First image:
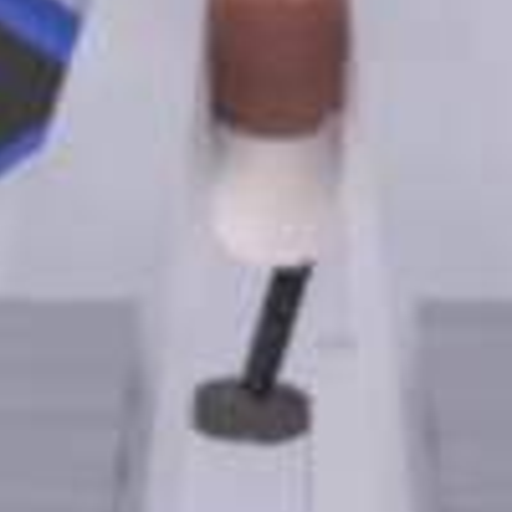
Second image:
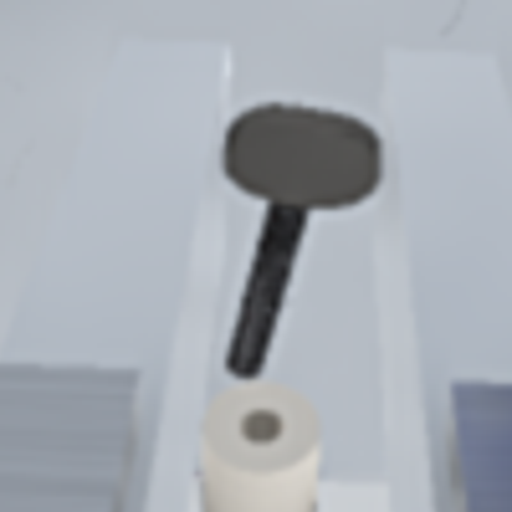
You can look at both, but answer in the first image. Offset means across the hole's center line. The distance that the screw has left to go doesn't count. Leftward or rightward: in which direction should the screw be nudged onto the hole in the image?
Leftward
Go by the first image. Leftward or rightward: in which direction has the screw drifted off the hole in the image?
Rightward
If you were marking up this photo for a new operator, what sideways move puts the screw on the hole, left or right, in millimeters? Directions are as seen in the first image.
Left, 1.9 mm
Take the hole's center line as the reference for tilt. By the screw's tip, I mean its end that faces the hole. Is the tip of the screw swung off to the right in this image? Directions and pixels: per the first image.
Yes.
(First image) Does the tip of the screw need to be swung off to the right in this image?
No.
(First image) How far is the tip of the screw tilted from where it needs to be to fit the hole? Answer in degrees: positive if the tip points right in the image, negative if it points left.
+10°
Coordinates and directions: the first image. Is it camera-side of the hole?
No.
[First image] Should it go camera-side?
Yes.
